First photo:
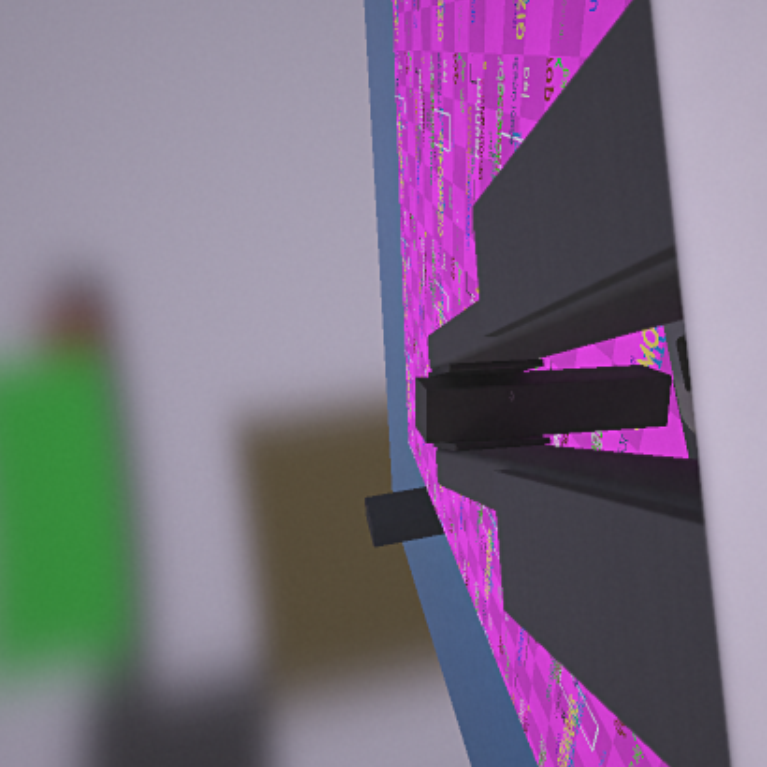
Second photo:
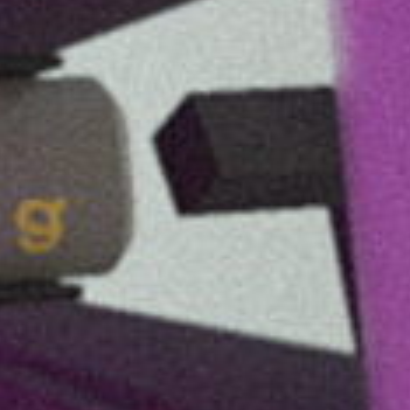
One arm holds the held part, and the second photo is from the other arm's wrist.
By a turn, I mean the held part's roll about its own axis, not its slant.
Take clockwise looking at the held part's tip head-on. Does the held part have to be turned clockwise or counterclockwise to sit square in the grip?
Clockwise
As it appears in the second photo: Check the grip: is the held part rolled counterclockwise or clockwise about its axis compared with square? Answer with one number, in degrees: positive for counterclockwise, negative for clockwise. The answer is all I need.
18
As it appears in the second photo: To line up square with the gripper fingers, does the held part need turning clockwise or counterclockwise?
Clockwise
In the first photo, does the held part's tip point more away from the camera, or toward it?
Away
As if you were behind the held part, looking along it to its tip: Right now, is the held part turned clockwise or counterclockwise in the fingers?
Clockwise
